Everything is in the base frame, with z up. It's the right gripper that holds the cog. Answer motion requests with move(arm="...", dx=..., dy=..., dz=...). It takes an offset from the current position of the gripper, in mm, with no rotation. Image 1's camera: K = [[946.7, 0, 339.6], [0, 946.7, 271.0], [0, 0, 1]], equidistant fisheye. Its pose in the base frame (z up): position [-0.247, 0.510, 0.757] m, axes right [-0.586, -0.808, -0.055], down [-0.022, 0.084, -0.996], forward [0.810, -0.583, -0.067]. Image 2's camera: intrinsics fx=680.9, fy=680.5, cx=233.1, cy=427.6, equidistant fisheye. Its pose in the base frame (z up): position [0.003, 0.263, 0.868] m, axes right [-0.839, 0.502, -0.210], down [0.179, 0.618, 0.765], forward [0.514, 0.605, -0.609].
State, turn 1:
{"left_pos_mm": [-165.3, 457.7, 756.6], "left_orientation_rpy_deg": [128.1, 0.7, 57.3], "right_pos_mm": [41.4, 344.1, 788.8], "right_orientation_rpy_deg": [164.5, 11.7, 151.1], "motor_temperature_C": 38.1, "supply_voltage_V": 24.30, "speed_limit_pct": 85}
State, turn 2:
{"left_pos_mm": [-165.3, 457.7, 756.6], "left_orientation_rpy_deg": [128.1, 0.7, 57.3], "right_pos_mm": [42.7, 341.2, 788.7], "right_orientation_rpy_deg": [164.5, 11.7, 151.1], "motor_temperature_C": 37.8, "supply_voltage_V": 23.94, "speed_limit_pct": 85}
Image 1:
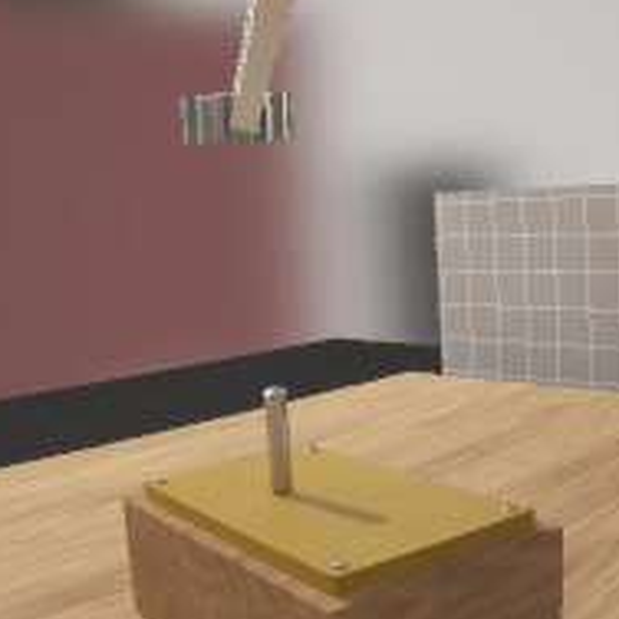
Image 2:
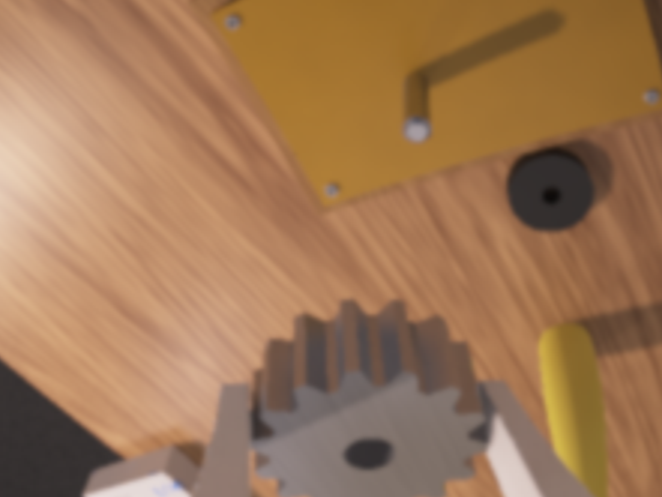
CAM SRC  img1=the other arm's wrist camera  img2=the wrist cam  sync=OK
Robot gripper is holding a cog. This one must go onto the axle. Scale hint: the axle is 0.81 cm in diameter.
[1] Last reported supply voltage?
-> 23.94 V
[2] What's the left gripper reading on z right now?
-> 756.6
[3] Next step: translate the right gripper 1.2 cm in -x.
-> move(arm="right", dx=-12.0, dy=0.0, dz=0.0)
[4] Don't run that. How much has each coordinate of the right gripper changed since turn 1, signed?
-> [1.3, -2.9, -0.1]
